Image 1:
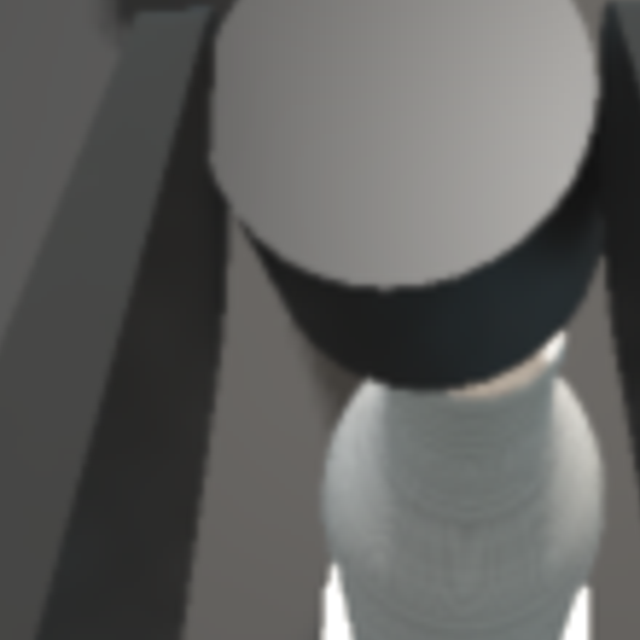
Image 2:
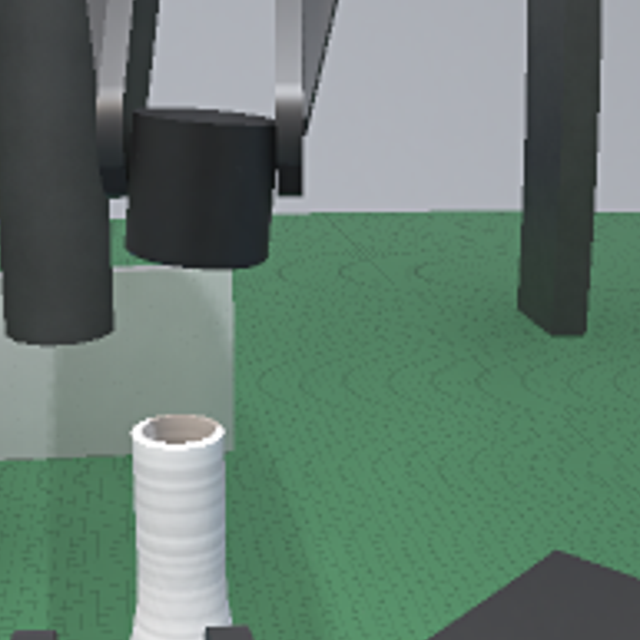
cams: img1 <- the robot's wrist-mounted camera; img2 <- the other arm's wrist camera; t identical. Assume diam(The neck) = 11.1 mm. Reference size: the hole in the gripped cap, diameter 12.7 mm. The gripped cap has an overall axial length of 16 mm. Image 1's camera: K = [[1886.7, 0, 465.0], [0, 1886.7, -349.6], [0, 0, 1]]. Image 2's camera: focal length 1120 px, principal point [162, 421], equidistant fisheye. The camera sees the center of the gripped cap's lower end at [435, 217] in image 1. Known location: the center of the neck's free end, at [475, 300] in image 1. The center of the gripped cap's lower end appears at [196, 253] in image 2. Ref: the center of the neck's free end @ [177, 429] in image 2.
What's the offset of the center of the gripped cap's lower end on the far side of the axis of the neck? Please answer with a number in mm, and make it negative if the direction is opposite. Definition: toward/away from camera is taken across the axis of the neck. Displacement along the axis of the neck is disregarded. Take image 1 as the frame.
-2.5
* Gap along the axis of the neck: 20.9 mm
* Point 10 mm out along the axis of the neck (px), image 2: [175, 349]
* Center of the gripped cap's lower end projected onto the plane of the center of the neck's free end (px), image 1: [434, 343]

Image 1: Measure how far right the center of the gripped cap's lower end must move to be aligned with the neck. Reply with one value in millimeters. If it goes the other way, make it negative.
2.3
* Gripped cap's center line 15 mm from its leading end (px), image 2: [206, 124]
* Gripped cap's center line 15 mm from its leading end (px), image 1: [400, 96]
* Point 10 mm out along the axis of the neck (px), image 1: [478, 243]
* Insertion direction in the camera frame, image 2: [0.03, 0.94, 0.35]

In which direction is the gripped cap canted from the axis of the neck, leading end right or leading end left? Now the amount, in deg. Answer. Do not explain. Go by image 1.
Right, 6°

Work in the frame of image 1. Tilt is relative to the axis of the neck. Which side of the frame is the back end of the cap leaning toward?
Left
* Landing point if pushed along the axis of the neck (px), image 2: [199, 422]
